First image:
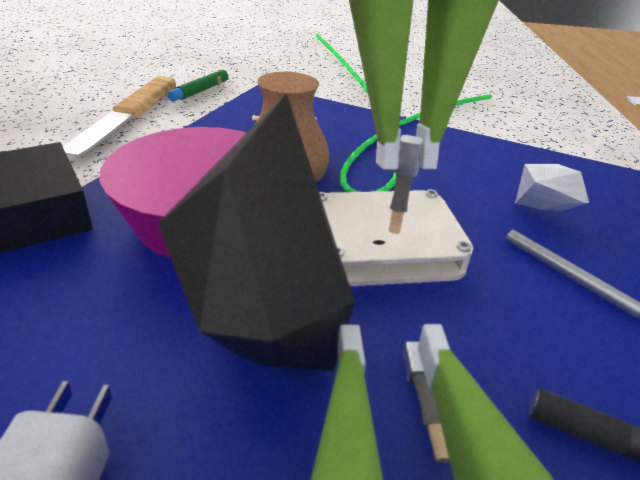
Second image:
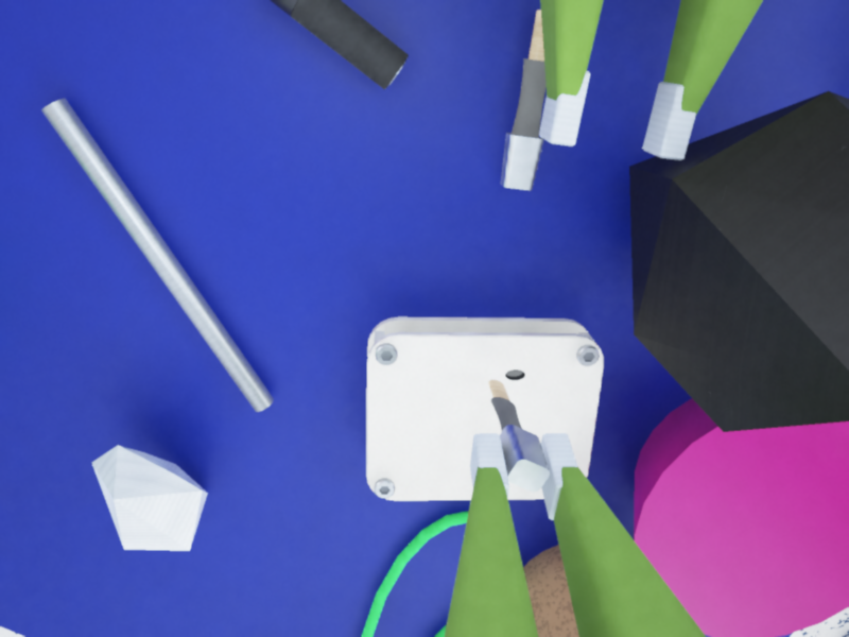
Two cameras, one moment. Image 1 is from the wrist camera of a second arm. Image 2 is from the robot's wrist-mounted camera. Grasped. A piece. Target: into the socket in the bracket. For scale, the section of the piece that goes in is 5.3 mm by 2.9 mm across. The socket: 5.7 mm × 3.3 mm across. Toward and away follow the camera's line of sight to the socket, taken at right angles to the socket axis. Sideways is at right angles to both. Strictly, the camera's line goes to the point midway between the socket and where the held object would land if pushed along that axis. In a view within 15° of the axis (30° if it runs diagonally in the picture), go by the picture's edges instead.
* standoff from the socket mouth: 5 mm
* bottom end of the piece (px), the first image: [394, 231]
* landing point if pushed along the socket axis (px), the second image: [493, 376]
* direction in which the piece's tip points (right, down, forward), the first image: [-0.06, 0.80, 0.60]
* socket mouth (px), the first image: [379, 242]
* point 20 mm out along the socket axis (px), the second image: [529, 408]
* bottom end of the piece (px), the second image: [496, 384]
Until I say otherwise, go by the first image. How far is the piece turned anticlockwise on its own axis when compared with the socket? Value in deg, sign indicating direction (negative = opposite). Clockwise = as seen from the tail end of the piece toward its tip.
-26
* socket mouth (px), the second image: [515, 375]
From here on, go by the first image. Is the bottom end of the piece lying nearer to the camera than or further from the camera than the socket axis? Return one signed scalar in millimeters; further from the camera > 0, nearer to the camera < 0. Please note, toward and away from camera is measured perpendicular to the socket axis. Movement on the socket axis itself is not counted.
+3
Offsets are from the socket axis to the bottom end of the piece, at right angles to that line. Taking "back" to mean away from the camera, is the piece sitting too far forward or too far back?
too far back
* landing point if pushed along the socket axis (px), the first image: [392, 241]
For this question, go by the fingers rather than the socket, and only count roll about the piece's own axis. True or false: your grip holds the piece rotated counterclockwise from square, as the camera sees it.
False
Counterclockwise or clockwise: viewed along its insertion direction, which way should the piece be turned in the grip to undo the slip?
It should be turned counterclockwise in the grip.
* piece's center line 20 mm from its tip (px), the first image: [401, 193]
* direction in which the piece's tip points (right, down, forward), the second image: [-0.06, -0.36, 0.93]
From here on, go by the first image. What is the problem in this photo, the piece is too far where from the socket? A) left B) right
B
